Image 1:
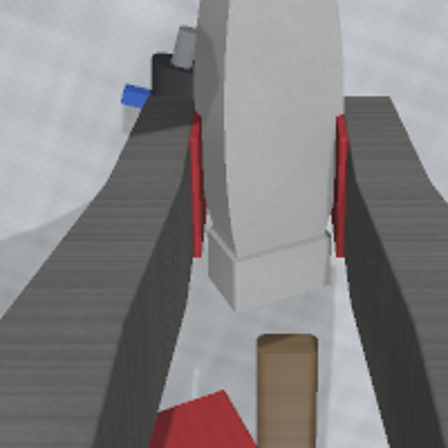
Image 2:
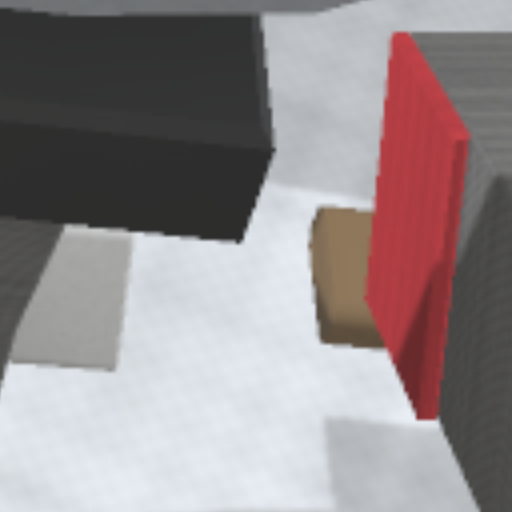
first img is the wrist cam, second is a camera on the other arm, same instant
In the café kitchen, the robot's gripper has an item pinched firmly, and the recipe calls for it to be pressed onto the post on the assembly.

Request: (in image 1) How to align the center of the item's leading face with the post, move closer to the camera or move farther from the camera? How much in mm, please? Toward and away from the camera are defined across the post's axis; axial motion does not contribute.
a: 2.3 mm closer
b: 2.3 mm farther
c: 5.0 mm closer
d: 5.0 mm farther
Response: d
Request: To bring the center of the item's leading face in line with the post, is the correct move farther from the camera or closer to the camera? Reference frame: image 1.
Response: Farther
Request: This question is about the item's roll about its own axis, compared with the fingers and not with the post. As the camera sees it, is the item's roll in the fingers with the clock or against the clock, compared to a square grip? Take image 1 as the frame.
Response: against the clock
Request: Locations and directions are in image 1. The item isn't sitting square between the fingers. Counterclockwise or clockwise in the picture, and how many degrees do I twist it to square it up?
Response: Clockwise, 26.3°
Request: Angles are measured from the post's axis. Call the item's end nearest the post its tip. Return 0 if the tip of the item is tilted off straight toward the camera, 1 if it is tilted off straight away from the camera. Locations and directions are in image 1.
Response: 0
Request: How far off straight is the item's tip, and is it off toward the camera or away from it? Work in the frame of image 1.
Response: 2.2°, toward the camera
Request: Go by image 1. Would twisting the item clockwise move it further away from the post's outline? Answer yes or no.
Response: No
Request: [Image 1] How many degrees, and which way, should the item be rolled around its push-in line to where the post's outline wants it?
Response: 26.2° clockwise.
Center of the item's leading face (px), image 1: (269, 281)
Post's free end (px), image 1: (287, 343)
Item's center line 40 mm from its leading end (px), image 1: (268, 65)
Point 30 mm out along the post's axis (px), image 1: (288, 204)
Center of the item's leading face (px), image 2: (116, 247)
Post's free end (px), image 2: (321, 273)
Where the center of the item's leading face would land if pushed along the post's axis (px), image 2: (341, 271)
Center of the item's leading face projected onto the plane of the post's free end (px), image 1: (269, 362)
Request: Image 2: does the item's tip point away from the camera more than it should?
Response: no
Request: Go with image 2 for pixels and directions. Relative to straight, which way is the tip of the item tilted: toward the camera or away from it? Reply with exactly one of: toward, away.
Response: toward
